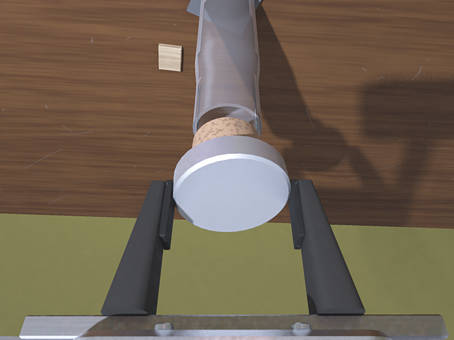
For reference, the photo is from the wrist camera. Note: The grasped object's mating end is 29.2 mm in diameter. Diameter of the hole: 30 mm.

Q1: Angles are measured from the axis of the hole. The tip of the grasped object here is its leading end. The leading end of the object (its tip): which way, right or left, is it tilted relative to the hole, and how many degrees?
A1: Left, 5°
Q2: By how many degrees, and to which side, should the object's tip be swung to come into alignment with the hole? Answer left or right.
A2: 5 degrees, right
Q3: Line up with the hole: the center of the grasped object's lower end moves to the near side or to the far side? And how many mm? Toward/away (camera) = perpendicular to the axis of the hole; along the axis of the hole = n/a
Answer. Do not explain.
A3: 18 mm to the far side
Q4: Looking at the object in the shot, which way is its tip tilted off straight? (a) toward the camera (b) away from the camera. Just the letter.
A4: b
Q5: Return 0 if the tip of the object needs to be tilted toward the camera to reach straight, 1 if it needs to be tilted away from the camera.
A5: 0
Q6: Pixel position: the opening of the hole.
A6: (227, 129)
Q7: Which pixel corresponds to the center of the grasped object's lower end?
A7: (226, 144)
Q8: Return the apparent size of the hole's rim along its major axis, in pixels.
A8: 62
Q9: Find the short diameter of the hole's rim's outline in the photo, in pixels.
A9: 44
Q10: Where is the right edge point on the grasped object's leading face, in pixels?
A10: (259, 142)
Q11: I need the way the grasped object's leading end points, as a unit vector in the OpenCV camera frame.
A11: [-0.08, -0.71, 0.70]
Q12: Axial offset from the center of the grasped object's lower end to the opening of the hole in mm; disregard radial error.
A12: 27 mm
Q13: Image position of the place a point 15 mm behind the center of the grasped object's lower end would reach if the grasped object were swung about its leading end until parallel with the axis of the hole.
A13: (226, 173)
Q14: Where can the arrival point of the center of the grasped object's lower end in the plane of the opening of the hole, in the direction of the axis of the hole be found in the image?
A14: (226, 100)
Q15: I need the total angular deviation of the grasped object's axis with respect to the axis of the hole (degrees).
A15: 7
